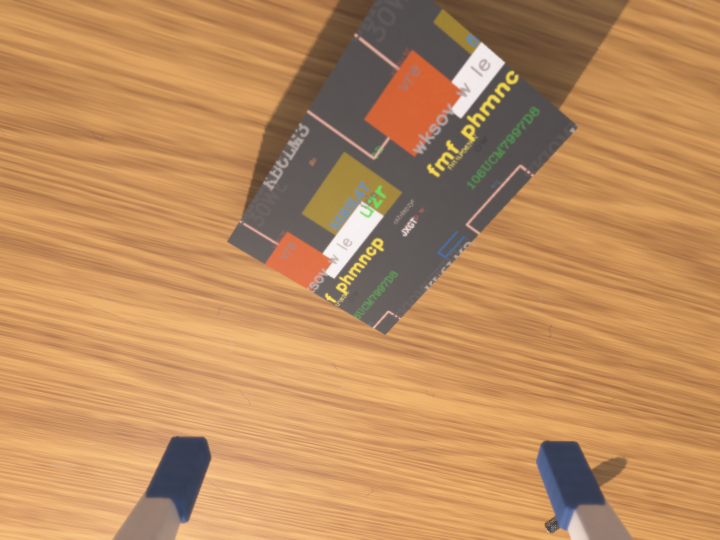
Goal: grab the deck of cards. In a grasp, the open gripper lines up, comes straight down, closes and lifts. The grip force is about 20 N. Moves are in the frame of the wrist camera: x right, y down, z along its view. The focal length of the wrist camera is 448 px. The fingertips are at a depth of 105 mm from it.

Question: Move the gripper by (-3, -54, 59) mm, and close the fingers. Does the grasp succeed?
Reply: No.

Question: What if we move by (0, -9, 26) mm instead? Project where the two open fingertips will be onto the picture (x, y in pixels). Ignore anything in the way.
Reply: (239, 381) and (502, 384)

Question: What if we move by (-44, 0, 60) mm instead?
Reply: (145, 383) and (353, 385)
